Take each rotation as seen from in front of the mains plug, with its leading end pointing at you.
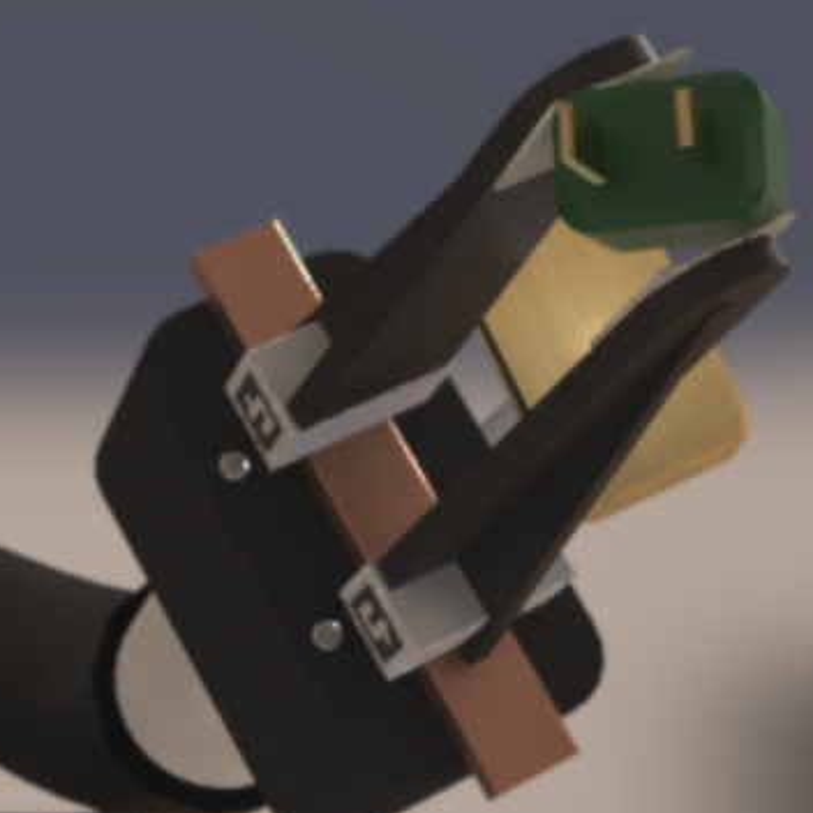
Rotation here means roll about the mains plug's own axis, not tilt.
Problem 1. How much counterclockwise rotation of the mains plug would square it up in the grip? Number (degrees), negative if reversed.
27
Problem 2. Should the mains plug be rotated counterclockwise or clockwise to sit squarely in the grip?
counterclockwise
